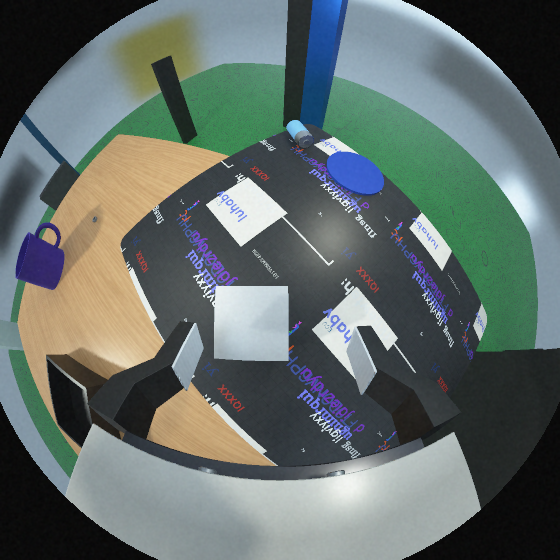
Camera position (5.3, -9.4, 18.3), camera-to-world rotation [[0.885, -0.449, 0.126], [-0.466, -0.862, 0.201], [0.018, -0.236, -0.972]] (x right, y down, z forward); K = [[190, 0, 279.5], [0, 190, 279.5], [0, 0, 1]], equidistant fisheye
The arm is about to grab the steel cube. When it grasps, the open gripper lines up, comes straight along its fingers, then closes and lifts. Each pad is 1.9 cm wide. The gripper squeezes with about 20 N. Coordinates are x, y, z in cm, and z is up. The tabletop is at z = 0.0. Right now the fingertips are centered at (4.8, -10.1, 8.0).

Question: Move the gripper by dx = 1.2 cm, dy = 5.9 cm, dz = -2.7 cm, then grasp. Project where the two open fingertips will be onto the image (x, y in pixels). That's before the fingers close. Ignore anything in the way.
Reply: (198, 255) and (309, 257)

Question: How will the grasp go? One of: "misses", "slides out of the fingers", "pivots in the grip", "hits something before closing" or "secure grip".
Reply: misses

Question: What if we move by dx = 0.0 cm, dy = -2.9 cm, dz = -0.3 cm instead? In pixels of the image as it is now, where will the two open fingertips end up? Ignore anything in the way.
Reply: (224, 380) and (367, 378)

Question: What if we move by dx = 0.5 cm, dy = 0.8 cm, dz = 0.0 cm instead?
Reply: (202, 319) and (351, 322)

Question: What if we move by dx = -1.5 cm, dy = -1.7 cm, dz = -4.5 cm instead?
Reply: (215, 359) and (322, 363)

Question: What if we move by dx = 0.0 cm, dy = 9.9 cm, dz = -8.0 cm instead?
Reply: (196, 248) and (271, 248)

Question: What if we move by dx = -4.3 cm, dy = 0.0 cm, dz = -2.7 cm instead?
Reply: (169, 355) and (281, 367)

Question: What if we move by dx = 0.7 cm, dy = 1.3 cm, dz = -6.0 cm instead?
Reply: (227, 315) and (324, 317)

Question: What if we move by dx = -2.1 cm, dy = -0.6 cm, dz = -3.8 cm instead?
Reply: (200, 351) and (311, 356)
